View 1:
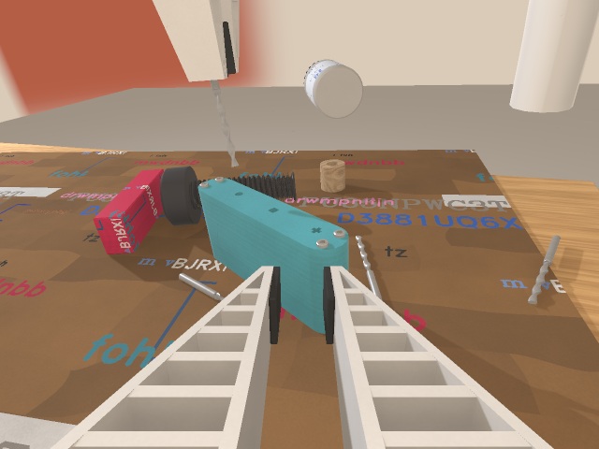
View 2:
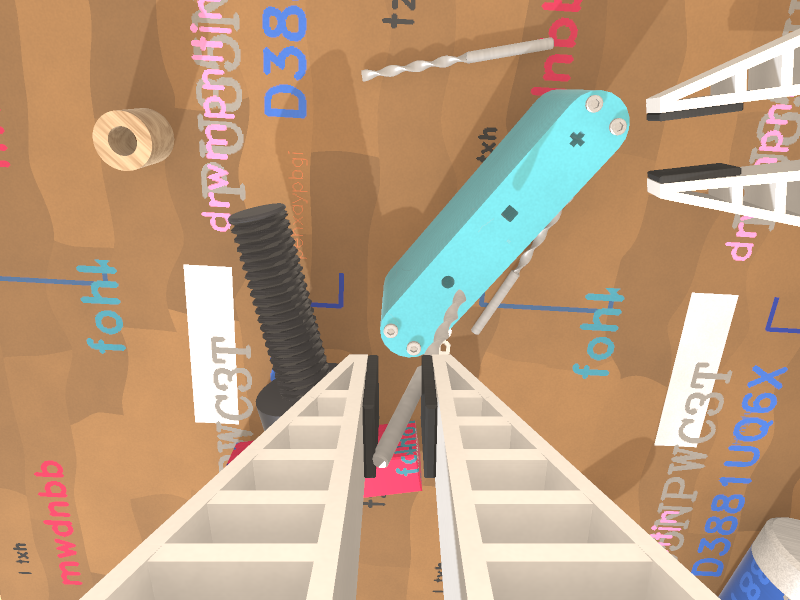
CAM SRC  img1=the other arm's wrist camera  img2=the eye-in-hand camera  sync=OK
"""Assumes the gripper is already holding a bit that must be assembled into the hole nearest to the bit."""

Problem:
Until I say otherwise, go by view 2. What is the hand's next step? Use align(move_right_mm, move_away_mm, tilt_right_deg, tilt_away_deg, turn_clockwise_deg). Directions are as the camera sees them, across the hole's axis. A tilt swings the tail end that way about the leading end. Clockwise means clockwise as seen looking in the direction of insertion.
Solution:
align(-2.9, 0.7, 22, -6, 0)
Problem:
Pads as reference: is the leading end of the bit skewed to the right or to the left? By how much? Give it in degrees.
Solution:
right, 19°
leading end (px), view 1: (235, 166)
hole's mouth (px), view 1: (239, 193)
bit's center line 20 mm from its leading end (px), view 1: (224, 122)
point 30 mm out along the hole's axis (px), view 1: (228, 133)
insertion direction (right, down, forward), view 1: [0.07, 0.86, 0.51]
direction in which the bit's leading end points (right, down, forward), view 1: [0.22, 0.96, 0.16]
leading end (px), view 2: (461, 294)
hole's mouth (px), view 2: (447, 282)
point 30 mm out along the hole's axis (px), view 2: (457, 319)
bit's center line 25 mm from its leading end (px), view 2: (436, 346)
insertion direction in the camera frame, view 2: [0.00, -0.35, 0.94]
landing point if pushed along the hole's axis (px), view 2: (456, 277)
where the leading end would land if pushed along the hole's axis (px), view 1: (240, 196)
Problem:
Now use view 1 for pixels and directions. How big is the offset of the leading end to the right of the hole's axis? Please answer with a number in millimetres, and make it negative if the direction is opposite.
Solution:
0.5
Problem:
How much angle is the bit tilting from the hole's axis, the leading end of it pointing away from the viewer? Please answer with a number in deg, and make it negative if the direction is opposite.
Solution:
-22
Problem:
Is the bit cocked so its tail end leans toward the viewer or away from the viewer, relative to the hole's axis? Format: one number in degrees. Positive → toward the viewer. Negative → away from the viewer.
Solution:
-22
